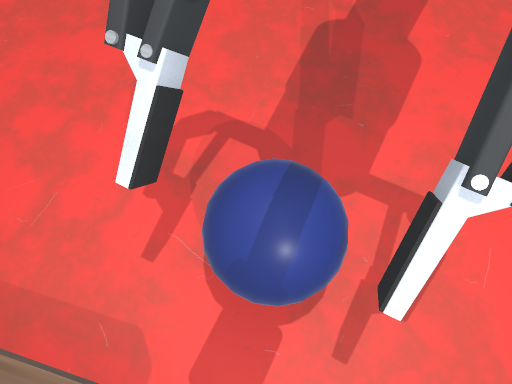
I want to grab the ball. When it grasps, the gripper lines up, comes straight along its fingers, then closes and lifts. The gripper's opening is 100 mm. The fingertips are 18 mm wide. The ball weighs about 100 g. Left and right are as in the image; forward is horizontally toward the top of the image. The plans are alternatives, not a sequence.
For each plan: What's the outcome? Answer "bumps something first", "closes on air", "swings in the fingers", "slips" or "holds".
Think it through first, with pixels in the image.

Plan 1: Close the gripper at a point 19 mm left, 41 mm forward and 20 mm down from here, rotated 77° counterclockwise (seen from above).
Open fingertips: (136, 246) and (278, 106)
Their height above the table: 46 mm
Way in: clear.
Between the pads: nothing. They close 5 mm short of it.
Answer: closes on air

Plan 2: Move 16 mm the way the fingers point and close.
Open fingertips: (134, 220) and (358, 333)
Their height above the table: 56 mm
Way in: clear.
The fingers overlap it by 31 mm from their tips.
They meet a corner or a slope.
That's too steep for friction to hold.
Answer: slips

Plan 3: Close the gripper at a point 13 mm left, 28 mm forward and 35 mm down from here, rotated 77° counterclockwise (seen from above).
Open fingertips: (154, 284) and (287, 144)
Their height above the table: 31 mm
Way in: clear.
The fingers overlap it by 14 mm from their tips.
They meet a corner or a slope.
That's too steep for friction to hold.
Answer: slips

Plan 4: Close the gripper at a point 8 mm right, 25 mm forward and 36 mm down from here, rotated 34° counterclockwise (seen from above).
Open fingertips: (169, 226) and (366, 202)
Their height above the table: 30 mm
Way in: clear.
The fingers overlap it by 29 mm from their tips.
Width at the pads: 67 mm
Once gripped, the pads press on it about 10° from head-on.
Weight: about 100 g
Center of mass: (274, 231)
The pads can hold that.
Answer: holds

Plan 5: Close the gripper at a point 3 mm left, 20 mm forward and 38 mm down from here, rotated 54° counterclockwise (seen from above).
Open fingertips: (154, 268) and (332, 183)
Their height above the table: 28 mm
Way in: clear.
The fingers overlap it by 30 mm from their tips.
Width at the pads: 66 mm
Once gripped, the pads press on it about 10° from head-on.
Weight: about 100 g
Center of mass: (274, 231)
The pads can hold that.
Answer: holds

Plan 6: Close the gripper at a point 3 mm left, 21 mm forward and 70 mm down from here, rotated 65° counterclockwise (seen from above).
Open fingertips: (176, 297) and (311, 194)
Their height above the table: -4 mm
Way in: a finger hits the table at (145, 278).
Answer: bumps something first
